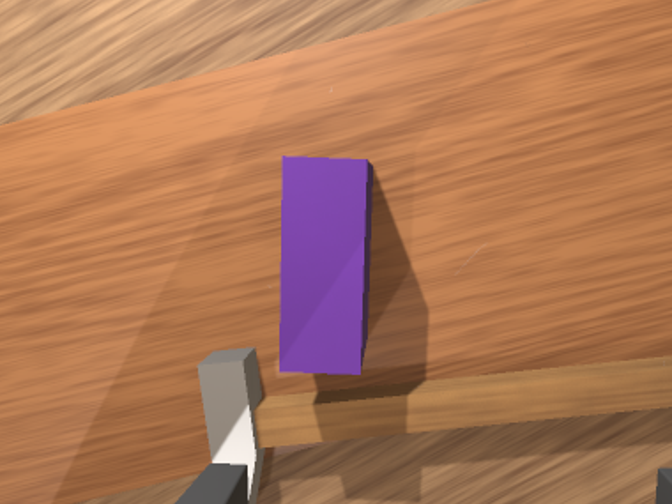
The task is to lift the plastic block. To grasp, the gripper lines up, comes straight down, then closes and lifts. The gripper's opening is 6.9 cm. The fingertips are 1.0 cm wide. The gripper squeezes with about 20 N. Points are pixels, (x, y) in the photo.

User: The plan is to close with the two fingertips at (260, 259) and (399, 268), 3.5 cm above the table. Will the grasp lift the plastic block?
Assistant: Yes.
